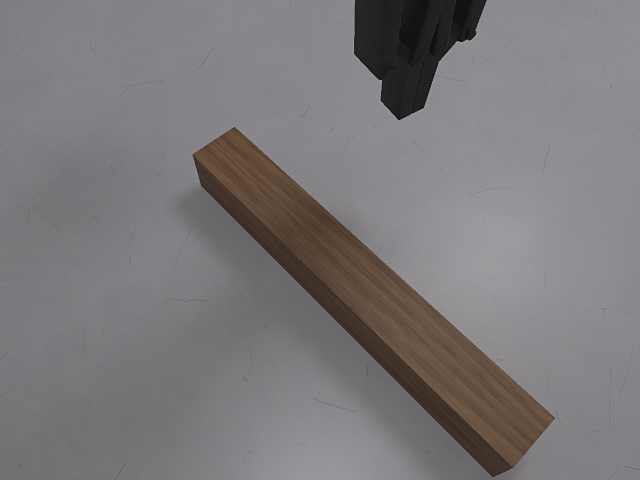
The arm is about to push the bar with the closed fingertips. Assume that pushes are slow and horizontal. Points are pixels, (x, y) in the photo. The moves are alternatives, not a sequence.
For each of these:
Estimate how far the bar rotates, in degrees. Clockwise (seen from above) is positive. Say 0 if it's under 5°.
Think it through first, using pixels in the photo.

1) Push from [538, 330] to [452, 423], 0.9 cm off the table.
Center of mass: [350, 283]
Looking along the push, its line passes 7.4 cm left of the center of mass.
Pushing on the left turns it clockwise.
Answer: 17

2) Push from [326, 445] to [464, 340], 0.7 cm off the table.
Center of mass: [350, 283]
Looking along the push, its line passes 5.1 cm right of the center of mass.
Pushing on the right turns it counterclockwise.
Answer: -24
